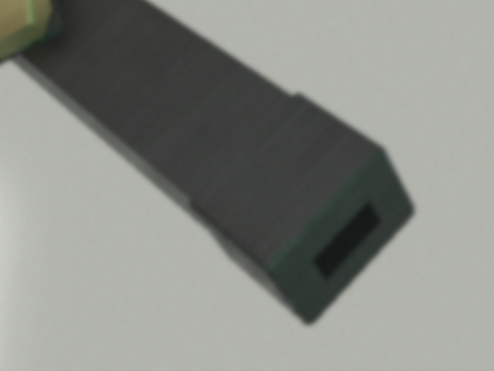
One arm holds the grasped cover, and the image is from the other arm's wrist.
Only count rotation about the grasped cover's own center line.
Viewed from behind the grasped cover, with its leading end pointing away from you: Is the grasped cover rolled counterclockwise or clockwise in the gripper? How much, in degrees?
14° counterclockwise
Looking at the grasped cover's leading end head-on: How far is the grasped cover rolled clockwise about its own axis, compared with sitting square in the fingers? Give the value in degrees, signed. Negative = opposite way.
14
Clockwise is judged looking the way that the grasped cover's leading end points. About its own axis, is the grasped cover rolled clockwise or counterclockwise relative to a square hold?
counterclockwise
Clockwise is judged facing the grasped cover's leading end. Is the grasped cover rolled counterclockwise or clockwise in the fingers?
clockwise
